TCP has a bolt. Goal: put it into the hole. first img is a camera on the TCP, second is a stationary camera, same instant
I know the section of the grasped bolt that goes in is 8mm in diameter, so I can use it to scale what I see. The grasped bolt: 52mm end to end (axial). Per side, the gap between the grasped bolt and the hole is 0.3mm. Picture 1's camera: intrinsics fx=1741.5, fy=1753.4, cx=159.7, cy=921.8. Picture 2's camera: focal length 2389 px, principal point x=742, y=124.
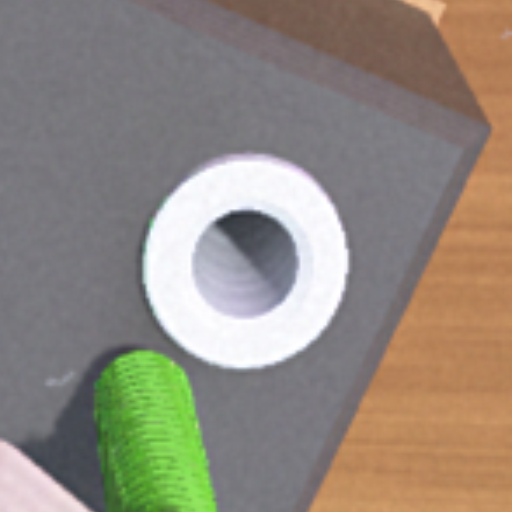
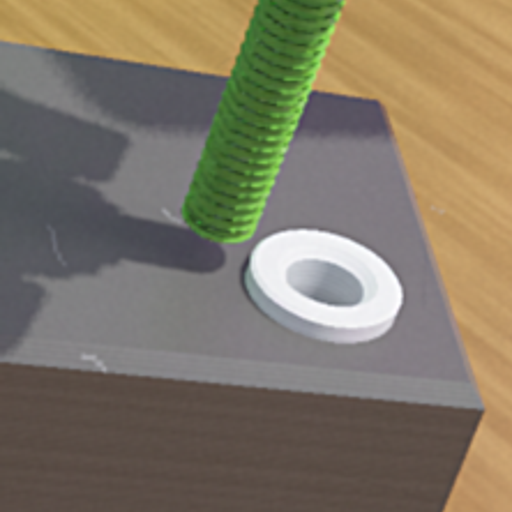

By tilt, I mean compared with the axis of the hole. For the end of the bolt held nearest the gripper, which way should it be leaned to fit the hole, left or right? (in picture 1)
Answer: left
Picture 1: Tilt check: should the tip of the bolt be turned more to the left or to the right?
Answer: right
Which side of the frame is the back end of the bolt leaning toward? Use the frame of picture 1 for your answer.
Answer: Right
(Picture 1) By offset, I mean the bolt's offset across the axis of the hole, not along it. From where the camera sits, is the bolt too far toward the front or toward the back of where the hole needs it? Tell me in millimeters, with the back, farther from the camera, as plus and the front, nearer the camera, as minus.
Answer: +8.9 mm
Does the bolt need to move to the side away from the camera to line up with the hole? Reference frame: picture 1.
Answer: No
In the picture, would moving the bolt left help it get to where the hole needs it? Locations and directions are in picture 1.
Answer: No
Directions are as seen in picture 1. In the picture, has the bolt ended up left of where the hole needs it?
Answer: Yes
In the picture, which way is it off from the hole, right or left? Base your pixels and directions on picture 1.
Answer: left
